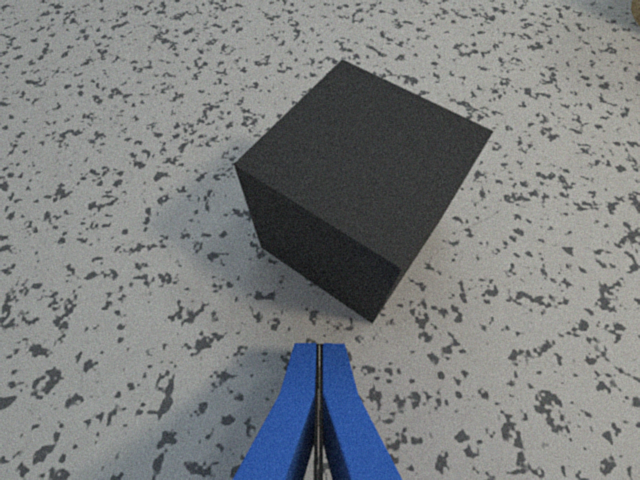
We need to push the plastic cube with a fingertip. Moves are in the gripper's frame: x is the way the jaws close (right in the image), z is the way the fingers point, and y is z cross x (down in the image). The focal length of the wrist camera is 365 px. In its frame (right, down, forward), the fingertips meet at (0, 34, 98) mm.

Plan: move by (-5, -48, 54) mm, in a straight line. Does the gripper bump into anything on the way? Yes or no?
Yes

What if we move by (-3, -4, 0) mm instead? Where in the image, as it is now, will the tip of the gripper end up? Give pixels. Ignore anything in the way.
(309, 354)

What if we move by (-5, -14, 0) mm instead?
(300, 322)

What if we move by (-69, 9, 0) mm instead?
(72, 388)
